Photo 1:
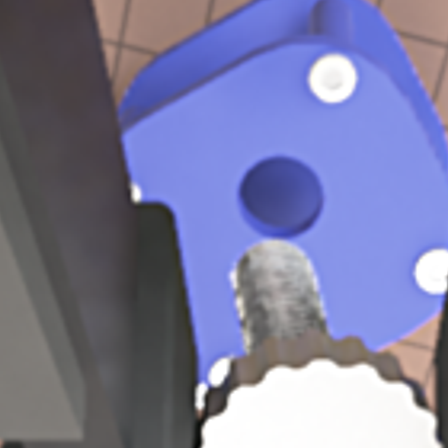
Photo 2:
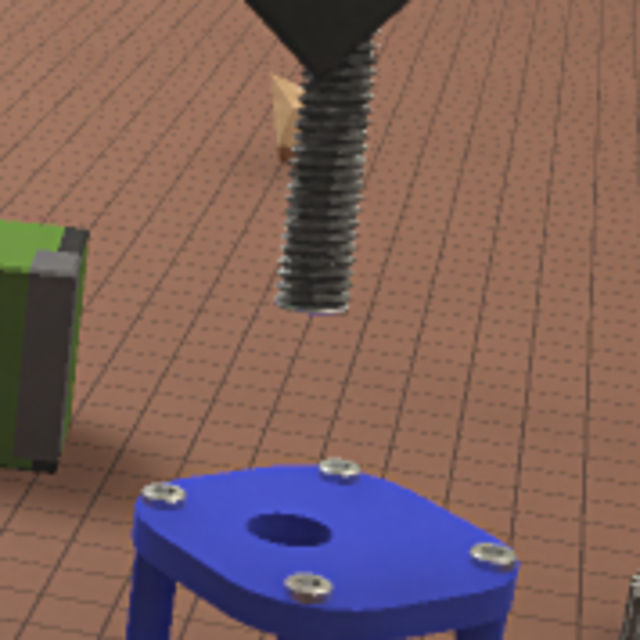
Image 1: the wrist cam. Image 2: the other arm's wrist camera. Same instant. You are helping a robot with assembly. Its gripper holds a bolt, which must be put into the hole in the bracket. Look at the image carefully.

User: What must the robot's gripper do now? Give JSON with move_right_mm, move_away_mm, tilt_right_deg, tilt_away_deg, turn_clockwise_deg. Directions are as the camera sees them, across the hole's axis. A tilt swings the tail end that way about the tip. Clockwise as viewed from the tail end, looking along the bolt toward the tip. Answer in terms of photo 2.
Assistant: {"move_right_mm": 0.9, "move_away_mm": 0.5, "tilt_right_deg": 1, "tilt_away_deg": -6, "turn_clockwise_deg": 0}
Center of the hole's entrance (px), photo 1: [280, 198]
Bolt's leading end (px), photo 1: [272, 277]
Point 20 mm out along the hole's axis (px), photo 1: [277, 267]
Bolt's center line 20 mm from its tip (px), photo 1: [292, 364]
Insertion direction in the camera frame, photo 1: [0.00, -0.52, 0.85]
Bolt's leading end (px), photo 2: [311, 307]
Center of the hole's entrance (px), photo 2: [289, 529]
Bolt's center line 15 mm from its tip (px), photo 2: [327, 163]
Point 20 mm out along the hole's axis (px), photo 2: [313, 353]
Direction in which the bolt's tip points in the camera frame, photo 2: [-0.05, 0.96, 0.27]
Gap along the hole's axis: 25.1 mm
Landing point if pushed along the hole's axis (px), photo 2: [281, 530]
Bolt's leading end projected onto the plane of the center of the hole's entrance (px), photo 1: [277, 190]
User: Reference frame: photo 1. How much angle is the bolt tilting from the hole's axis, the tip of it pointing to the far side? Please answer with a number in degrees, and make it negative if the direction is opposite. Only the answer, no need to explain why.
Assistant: +1
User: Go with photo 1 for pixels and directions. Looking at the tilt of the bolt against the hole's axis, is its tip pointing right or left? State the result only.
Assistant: Left
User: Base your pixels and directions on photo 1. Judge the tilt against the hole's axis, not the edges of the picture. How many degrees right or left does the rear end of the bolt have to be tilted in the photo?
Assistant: 6° left.
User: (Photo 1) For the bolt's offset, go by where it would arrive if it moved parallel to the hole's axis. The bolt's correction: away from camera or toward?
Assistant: Away from the camera.
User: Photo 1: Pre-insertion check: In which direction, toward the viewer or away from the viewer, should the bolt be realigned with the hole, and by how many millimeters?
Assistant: Away from the viewer, 0.9 mm
